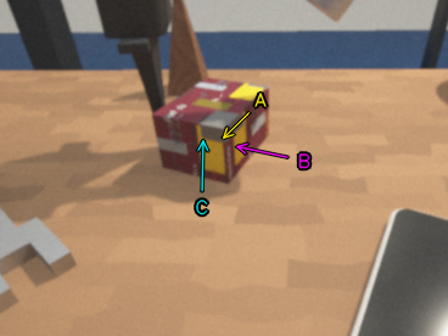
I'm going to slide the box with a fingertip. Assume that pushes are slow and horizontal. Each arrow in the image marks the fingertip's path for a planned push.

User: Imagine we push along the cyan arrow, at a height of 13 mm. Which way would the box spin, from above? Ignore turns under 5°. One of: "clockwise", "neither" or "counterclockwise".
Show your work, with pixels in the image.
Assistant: The push goes from (202, 190) to (203, 140).
In the image, it goes mostly up.
The center of mass is at (217, 126). Projected to the push's height, it's at (218, 136).
The push's line passes left of the center of mass.
Pushing up, left of the center of mass, turns it clockwise.
Answer: clockwise
